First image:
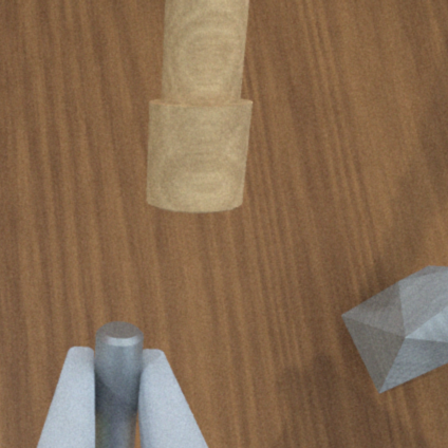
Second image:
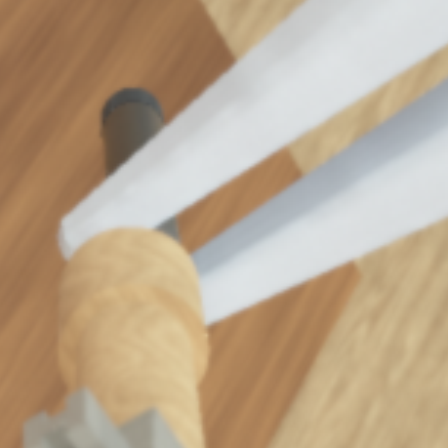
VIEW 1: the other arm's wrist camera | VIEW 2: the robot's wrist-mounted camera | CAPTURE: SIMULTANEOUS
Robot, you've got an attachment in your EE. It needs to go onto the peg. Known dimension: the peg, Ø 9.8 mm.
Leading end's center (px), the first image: (193, 201)
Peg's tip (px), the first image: (120, 329)
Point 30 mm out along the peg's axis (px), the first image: (129, 184)
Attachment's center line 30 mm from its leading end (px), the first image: (205, 16)
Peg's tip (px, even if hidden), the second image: (153, 293)
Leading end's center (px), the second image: (129, 291)
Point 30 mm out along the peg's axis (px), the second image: (164, 382)
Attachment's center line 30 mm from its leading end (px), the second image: (137, 407)
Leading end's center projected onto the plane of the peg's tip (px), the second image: (122, 216)
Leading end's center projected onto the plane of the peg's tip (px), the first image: (178, 337)

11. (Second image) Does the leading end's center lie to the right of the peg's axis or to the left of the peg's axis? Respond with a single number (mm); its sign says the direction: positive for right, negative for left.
-3.1

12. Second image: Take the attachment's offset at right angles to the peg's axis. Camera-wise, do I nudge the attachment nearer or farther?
farther

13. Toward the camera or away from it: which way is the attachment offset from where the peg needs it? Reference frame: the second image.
Toward

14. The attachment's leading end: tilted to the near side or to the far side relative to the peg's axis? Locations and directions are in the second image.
Near side

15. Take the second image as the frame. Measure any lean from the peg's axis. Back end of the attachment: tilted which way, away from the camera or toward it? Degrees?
Away from the camera, 3°

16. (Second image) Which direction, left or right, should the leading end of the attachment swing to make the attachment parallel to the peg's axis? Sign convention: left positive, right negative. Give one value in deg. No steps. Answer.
+1

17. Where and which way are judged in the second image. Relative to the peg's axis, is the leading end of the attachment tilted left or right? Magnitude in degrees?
Right, 1°
